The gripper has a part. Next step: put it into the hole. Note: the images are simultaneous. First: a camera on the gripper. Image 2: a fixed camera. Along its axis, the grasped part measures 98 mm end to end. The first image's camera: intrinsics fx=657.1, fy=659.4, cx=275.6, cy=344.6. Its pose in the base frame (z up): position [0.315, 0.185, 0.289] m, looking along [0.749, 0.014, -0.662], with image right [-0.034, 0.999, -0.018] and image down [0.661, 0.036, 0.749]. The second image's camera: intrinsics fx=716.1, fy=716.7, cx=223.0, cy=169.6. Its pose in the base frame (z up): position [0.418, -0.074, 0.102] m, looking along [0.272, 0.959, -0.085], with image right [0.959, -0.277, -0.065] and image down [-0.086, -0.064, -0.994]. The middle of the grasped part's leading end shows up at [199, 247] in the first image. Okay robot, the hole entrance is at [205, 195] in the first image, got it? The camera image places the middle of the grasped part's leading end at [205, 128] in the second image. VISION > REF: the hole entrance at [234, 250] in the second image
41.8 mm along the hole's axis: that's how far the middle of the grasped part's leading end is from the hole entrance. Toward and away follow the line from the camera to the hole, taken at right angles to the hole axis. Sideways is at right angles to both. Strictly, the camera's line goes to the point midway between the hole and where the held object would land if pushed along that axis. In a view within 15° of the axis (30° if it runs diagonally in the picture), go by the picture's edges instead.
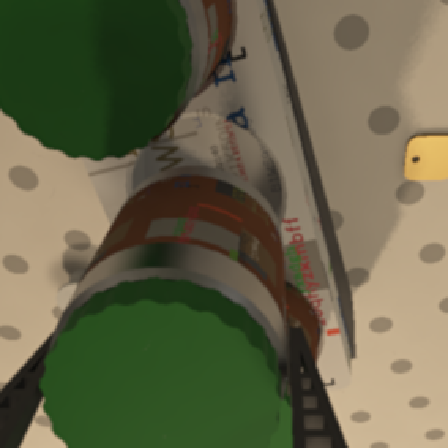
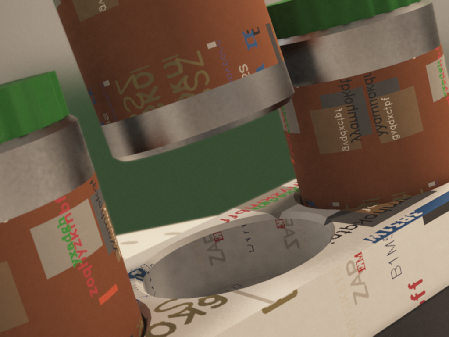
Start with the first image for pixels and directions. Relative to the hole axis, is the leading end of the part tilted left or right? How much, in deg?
3° left

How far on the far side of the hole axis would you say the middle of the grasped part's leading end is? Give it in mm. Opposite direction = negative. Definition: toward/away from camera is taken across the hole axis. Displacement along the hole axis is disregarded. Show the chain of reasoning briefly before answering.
The first image: leading end at [199, 247], hole at [205, 195]
The second image: leading end at [205, 128], hole at [234, 250]
Let g be the gap along the axis, d the offset away from the first image's camera, and s the offset to the right in the first image
s ≈ 5.6 mm
In the first image it looks 18.3 mm out along the axis: 0.42 g + 0.91 d - 0.02 s = 18.3
In the second image it looks 41.3 mm out along the axis: 0.95 g - 0.05 d + 0.32 s = 41.3
Solving: g = 41.6 mm, d = 1.0 mm
=> 1.0

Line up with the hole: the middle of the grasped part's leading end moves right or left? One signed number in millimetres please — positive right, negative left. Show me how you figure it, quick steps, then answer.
Leading end at [199, 247], hole at [205, 195]
Gap along the axis ≈ 41.8 mm
Pushed straight in, it lands at [217, 203]
Its miss has a component of 13.3 px right
Scale that way ≈ 2.36 px/mm
Offset = 13.3 / 2.36 = 5.6 mm
=> -5.6

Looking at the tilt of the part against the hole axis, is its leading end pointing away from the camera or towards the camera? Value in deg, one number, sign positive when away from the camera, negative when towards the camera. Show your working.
Leading end at [199, 247]
50 mm back along its center line: [184, 312]
If it were straight, that would be at [171, 318]
The difference has a component of 9.9 px towards the camera
At about 2.61 px/mm, that's 9.9 / 2.61 = 3.8 mm
Its rear end leans asin(3.8 / 50) = 4° that way, so its leading end points away from the camera
=> 4
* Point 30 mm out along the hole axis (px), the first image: [192, 225]
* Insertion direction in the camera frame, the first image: [0.08, -0.57, 0.82]
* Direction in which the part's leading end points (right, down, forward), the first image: [0.00, -0.53, 0.85]
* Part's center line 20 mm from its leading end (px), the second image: [184, 71]
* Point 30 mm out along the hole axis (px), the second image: [210, 167]
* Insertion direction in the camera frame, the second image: [0.27, 0.94, 0.22]
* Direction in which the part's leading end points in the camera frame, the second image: [0.33, 0.93, 0.15]
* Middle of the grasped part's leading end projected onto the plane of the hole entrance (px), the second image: [238, 244]

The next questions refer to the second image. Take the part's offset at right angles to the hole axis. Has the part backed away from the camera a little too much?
Yes

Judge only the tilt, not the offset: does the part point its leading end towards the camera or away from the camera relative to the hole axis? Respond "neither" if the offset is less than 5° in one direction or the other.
neither

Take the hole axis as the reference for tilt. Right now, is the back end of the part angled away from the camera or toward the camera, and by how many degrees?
Away from the camera, 4 degrees
